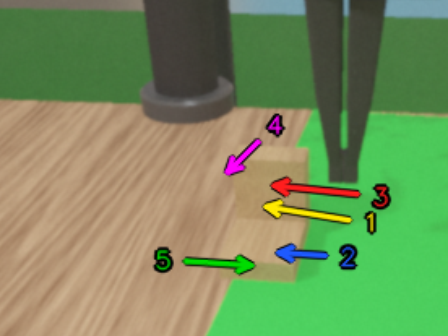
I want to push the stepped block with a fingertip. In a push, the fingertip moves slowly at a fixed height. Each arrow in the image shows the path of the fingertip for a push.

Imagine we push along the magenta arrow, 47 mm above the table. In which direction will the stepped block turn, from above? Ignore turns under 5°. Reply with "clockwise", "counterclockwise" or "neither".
counterclockwise
